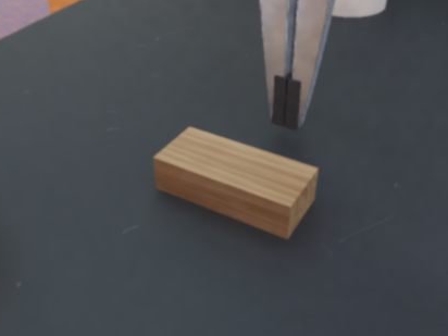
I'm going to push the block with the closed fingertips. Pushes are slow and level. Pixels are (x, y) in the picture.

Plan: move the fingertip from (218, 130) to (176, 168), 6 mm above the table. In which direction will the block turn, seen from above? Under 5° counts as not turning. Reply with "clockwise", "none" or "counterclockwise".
counterclockwise
